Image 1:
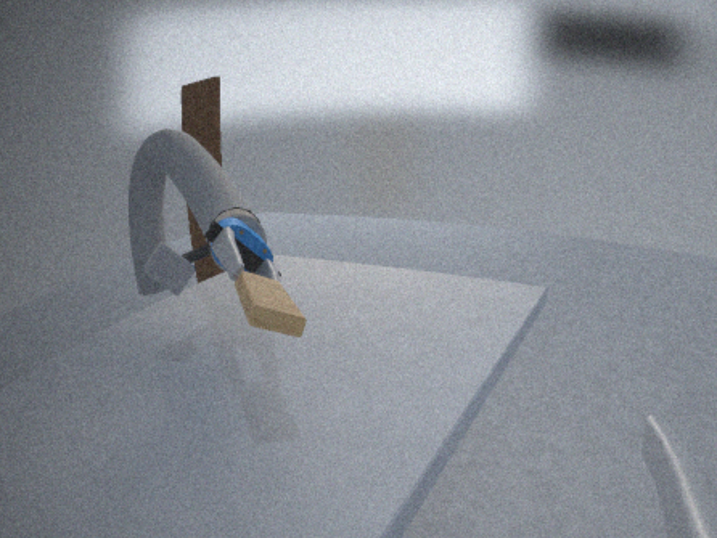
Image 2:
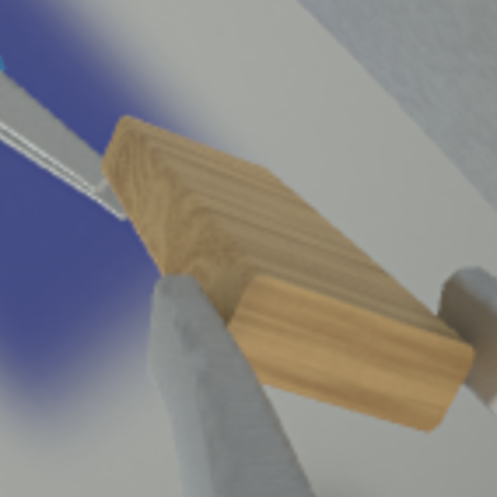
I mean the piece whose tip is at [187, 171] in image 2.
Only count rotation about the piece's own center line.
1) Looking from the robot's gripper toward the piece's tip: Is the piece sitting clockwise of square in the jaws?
yes

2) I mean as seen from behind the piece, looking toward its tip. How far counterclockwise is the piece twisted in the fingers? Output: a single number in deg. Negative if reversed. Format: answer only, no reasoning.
-19

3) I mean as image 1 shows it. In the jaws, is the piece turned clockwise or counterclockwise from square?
counterclockwise
